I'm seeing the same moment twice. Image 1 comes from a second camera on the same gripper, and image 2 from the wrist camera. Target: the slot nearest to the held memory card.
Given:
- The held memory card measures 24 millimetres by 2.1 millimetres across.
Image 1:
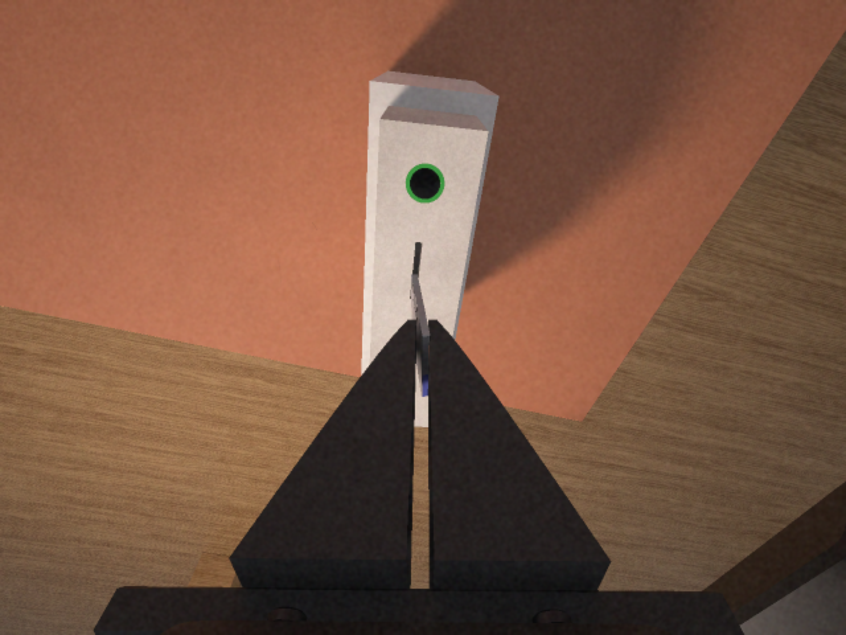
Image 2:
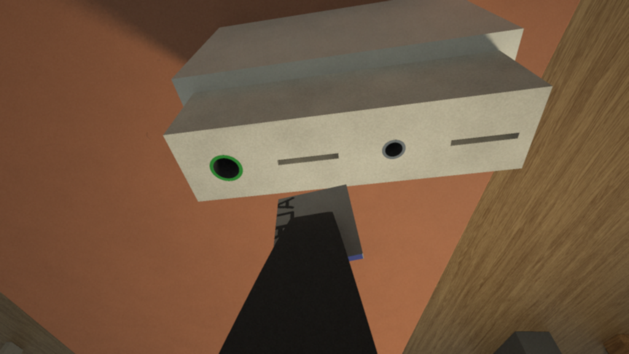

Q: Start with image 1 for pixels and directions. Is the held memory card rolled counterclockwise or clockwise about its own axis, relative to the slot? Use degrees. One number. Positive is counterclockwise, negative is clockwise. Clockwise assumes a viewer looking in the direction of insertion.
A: 5.4
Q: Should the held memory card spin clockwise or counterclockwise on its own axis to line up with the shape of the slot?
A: Clockwise
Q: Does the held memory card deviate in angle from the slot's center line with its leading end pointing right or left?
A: Left
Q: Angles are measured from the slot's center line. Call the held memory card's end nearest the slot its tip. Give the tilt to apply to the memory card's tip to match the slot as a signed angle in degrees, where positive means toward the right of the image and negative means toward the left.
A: +7.1°
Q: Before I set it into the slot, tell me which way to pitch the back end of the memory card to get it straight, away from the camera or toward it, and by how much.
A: Toward the camera by 3.9°
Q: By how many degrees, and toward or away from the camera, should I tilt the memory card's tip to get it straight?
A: 3.9 degrees, away from the camera.
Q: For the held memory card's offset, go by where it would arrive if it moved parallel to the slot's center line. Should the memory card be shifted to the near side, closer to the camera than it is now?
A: Yes
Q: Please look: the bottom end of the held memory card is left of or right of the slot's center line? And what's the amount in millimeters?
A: 0.1 mm left
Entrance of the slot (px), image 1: [415, 271]
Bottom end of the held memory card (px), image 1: [414, 304]
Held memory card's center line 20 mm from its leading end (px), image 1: [420, 341]
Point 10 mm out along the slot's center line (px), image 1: [415, 284]
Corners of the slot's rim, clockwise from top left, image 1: [415, 241], [422, 242], [416, 299], [409, 298]
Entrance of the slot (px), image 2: [307, 159]
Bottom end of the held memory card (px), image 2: [312, 193]
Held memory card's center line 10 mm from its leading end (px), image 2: [313, 211]
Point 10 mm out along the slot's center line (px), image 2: [307, 175]
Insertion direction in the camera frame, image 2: [0.00, -0.64, 0.77]
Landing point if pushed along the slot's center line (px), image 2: [312, 158]
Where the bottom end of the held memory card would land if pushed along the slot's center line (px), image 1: [415, 276]
